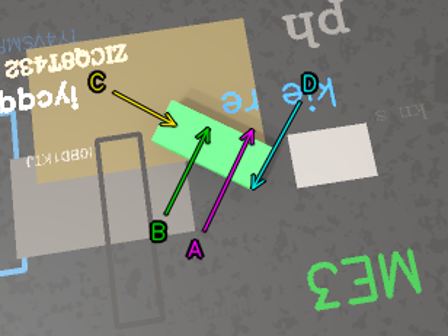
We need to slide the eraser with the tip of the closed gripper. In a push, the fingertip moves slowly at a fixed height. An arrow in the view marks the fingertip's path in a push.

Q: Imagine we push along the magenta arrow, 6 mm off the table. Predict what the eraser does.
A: It slides, and turns counterclockwise by about 55° (seen from above).

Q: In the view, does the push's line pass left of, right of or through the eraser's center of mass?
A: Right of it

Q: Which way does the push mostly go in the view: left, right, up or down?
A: up

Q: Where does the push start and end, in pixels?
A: From (204, 230) to (251, 130)
